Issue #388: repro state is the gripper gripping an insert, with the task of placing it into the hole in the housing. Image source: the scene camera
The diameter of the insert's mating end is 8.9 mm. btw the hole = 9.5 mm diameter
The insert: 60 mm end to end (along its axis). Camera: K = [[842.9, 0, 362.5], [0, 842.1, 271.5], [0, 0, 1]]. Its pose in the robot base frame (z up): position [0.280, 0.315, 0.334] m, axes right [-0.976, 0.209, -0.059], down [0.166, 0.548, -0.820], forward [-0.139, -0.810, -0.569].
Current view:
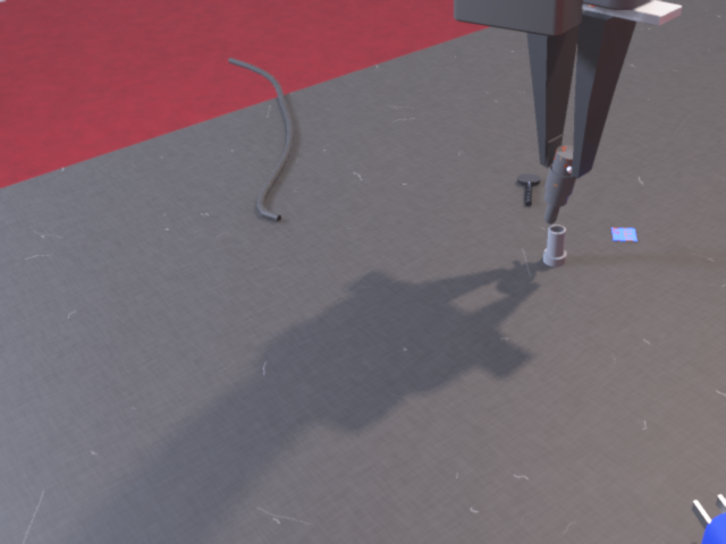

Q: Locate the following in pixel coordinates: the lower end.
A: (549, 221)
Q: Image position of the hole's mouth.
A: (557, 229)
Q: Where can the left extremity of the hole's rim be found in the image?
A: (550, 228)
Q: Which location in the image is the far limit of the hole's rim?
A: (557, 225)
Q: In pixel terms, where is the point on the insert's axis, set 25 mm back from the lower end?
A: (557, 193)
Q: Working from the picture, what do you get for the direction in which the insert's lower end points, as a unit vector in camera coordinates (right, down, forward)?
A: [-0.07, 0.73, 0.68]
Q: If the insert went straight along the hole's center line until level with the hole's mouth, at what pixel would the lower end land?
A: (549, 226)
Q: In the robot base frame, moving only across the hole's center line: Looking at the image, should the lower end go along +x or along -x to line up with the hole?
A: -x
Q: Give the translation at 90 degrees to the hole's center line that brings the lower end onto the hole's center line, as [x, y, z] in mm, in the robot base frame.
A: [-3.9, 5.3, 0.0]
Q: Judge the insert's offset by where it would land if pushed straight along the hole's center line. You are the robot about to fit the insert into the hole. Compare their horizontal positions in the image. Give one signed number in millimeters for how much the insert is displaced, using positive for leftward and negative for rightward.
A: +6 mm
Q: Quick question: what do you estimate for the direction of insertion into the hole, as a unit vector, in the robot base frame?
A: [0.00, 0.00, -1.00]
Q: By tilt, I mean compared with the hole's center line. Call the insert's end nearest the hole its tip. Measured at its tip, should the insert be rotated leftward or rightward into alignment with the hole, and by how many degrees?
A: Rightward, 9°
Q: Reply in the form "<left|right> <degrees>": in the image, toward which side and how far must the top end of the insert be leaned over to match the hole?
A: left 9
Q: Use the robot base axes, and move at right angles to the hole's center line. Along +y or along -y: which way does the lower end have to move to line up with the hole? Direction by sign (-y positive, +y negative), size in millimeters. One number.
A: -5
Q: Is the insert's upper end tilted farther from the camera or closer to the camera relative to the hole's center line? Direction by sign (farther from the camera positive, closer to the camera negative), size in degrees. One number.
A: -6
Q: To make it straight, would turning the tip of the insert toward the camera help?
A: Yes
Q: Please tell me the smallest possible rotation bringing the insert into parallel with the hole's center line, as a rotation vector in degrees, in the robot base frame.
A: [9, 5, 0]
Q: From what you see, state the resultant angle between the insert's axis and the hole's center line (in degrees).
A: 11
